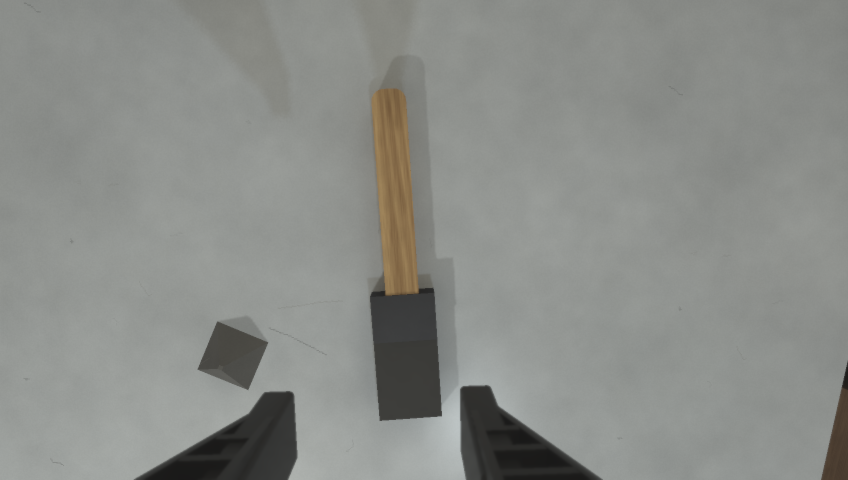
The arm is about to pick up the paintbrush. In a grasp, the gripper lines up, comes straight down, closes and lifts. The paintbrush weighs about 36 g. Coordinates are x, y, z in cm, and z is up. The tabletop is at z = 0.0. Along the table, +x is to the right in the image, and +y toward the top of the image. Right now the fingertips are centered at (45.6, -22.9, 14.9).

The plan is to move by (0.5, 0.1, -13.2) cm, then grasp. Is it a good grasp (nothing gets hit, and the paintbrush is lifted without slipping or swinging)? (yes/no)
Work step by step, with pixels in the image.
Open fingertips: (366, 300) and (445, 298)
Their height above the table: 1.8 cm
Way in: clear.
Between the pads: nothing. They close 0.5 cm short of it.
Answer: no

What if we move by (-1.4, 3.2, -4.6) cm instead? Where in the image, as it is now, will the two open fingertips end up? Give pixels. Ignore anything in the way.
(283, 269) and (405, 266)

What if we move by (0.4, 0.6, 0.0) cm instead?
(312, 404) and (476, 399)
